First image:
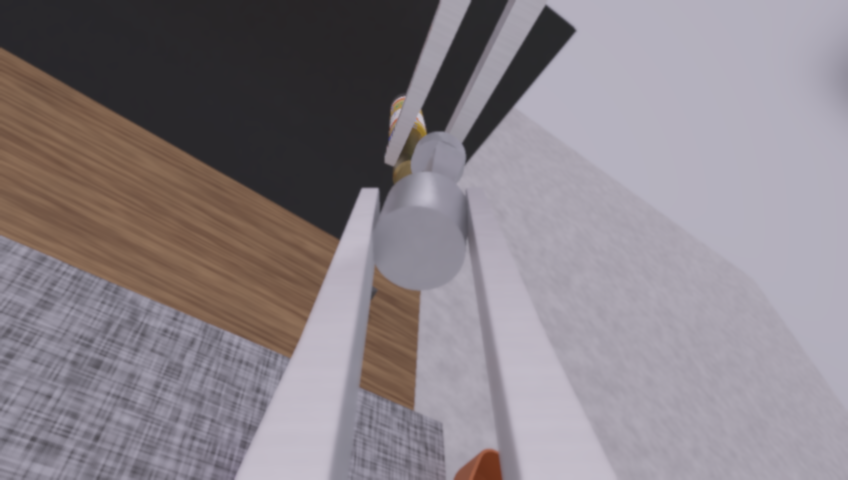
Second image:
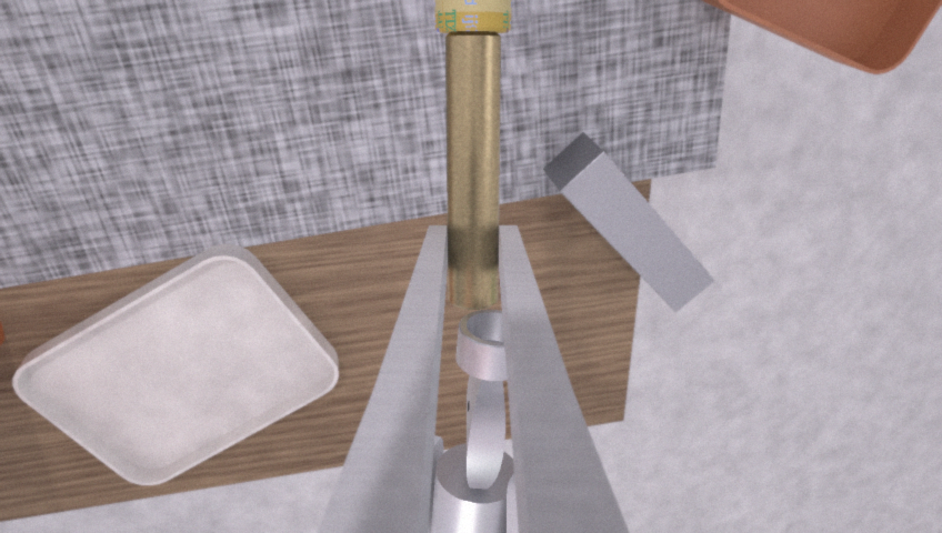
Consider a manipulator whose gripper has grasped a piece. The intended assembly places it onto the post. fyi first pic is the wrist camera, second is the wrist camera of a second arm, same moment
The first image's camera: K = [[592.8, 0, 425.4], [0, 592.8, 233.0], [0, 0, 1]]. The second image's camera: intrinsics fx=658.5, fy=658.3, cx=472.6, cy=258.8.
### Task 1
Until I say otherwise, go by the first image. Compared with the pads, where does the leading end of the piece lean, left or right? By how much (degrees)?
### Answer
Right, 6°
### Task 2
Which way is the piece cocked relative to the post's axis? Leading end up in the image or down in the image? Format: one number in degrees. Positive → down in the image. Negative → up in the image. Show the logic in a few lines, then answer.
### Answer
Leading end at (439, 156)
50 mm back along its center line: (422, 230)
If it were straight, that would be at (454, 208)
The difference has a component of 22.3 px down in the image
At about 4.29 px/mm, that's 22.3 / 4.29 = 5.2 mm
Its back end leans asin(5.2 / 50) = 6° that way, so its leading end points up in the image
Final answer: -6
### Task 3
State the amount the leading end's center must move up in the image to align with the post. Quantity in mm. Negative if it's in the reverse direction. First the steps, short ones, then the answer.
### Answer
Leading end at (439, 156), post at (411, 179)
Gap along the axis ≈ 1.8 mm
Pushed straight on, it lands at (439, 155)
Its miss has a component of 23.8 px up in the image
Scale that way ≈ 3.23 px/mm
Offset = 23.8 / 3.23 = 7.4 mm
Final answer: -7.4
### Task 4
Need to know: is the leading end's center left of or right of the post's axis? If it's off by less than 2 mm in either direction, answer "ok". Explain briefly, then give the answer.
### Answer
Leading end at (439, 156), post at (411, 179)
Gap along the axis ≈ 1.8 mm
Pushed straight on, it lands at (439, 155)
Its miss has a component of 27.7 px right
Scale that way ≈ 3.31 px/mm
Offset = 27.7 / 3.31 = 8.4 mm
Final answer: Right
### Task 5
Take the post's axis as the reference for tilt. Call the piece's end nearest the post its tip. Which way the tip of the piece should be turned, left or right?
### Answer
It should be turned to the left.
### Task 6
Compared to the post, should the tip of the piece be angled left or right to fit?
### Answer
Left.
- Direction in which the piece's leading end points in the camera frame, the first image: [0.10, -0.44, 0.89]
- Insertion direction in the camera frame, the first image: [-0.04, -0.35, 0.94]
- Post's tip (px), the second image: (473, 302)
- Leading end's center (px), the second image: (495, 326)
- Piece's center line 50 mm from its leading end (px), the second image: (474, 503)
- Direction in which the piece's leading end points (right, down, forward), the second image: [0.09, -0.90, -0.42]
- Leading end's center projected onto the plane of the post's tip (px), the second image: (495, 318)
